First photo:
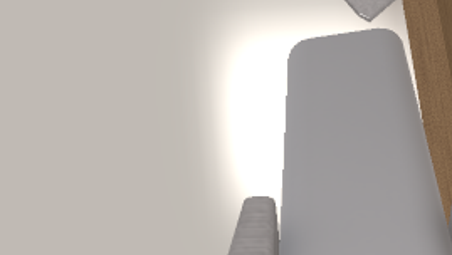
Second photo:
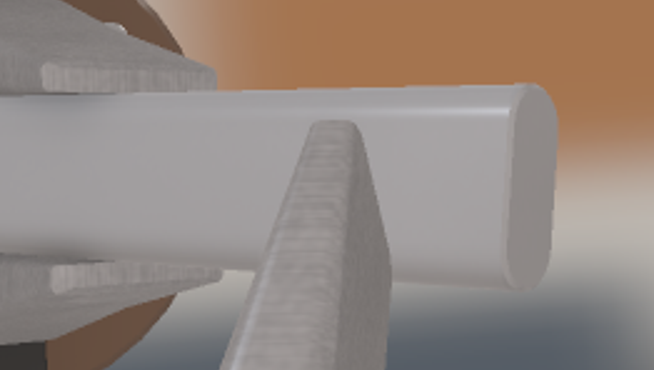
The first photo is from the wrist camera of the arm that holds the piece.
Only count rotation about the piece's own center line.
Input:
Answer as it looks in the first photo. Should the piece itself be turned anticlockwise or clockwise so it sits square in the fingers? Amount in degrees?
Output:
7° clockwise
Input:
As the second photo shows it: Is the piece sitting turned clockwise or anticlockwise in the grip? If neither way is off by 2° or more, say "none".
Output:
Clockwise
